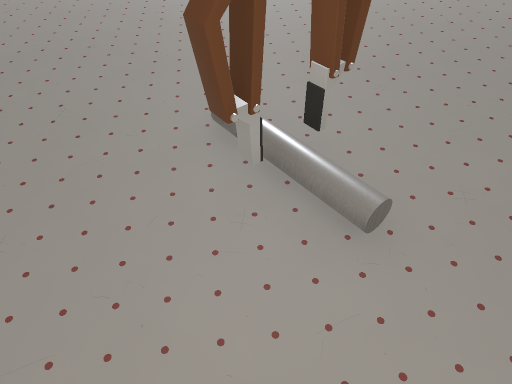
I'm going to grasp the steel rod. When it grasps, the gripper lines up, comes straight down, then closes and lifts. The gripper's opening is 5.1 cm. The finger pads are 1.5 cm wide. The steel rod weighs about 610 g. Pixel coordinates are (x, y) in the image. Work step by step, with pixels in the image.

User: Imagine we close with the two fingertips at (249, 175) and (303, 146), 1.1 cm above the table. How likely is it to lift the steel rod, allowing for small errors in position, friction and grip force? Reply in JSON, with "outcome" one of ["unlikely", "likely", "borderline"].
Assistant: Way in: clear.
The fingers overlap it by 1.4 cm from their tips.
Width at the pads: 2.4 cm
Once gripped, the pads press on it head-on.
Weight: about 610 g
Center of mass: (287, 153), 0.0 cm horizontally from the middle of where it's gripped
The pads can hold that.
Answer: {"outcome": "likely"}
